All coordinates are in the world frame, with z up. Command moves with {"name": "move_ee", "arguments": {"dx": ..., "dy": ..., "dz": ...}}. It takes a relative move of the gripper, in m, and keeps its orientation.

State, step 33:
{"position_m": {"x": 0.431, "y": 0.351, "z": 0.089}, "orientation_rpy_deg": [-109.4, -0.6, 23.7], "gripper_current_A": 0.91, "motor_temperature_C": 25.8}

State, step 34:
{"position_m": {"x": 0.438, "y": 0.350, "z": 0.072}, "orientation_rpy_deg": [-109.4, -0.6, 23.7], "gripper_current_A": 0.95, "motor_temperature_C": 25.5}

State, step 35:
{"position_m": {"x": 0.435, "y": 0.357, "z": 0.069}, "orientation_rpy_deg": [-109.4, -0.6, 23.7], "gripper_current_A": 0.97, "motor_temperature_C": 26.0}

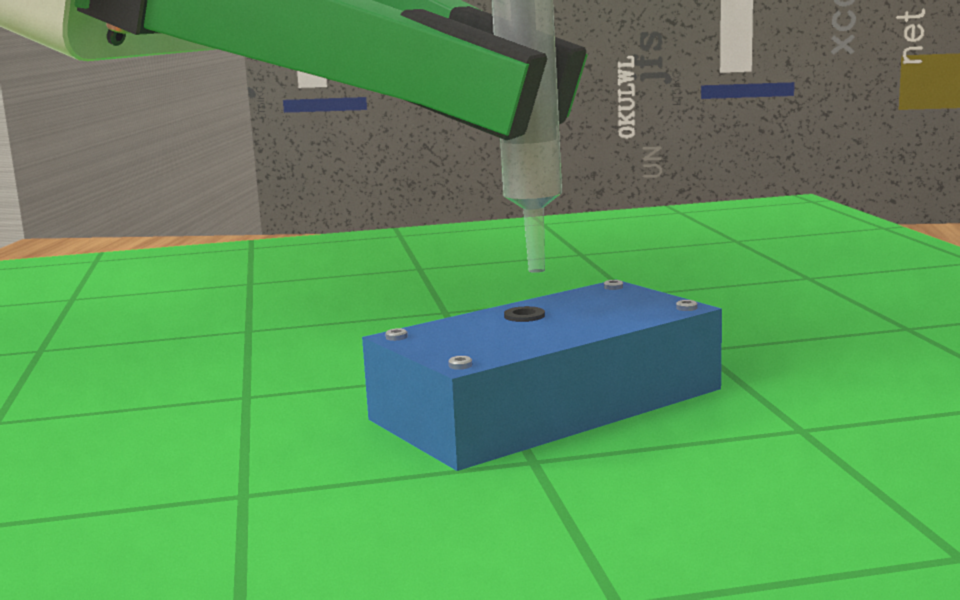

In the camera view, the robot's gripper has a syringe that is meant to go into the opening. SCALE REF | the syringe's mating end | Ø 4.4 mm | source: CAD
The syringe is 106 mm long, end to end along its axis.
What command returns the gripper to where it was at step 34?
{"name": "move_ee", "arguments": {"dx": 0.003, "dy": -0.007, "dz": 0.003}}
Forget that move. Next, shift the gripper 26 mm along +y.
{"name": "move_ee", "arguments": {"dx": 0.000, "dy": 0.026, "dz": 0.000}}
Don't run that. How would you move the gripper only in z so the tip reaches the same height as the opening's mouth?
{"name": "move_ee", "arguments": {"dx": 0.000, "dy": 0.000, "dz": -0.011}}
